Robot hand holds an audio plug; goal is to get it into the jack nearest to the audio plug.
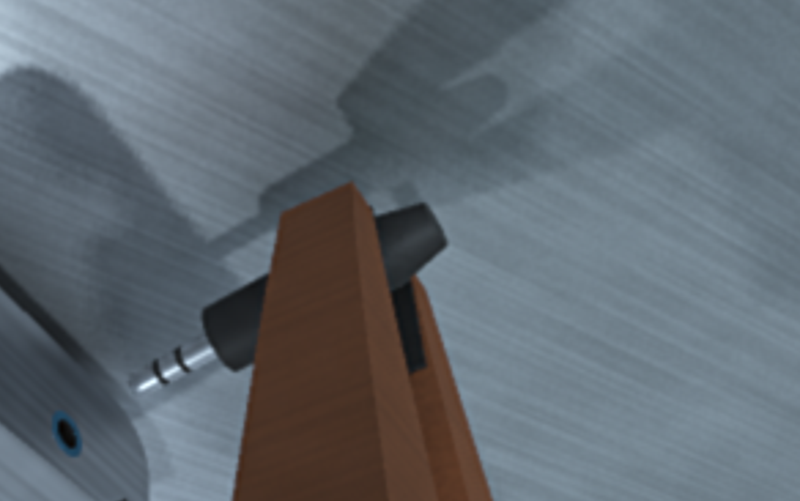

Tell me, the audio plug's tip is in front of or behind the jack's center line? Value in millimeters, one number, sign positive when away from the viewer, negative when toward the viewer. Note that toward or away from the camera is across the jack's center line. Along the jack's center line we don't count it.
1.8

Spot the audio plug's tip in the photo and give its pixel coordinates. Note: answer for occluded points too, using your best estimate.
[133, 386]

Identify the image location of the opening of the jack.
[66, 434]

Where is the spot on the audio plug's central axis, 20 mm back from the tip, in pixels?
[261, 317]

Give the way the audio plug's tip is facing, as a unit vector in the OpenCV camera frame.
[-0.85, 0.48, 0.22]

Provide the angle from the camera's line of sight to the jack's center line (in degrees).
61

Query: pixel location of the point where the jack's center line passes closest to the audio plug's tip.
[133, 400]

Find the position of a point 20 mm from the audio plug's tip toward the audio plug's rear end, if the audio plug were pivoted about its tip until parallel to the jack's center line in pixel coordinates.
[264, 321]

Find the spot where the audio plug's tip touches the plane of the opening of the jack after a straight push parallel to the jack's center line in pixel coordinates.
[67, 419]
